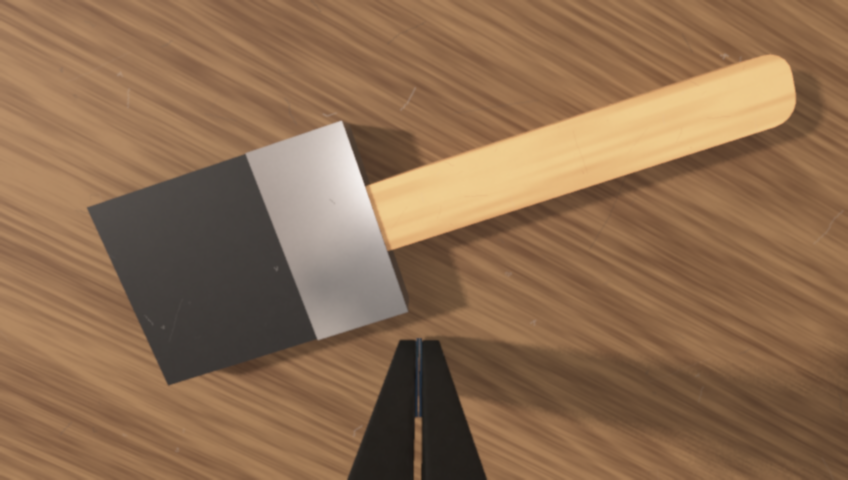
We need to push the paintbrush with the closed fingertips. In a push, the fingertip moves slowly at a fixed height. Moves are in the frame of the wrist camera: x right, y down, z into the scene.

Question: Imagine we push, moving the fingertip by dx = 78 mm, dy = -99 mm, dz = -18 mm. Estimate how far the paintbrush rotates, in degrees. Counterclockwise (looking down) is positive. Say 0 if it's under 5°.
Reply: 18
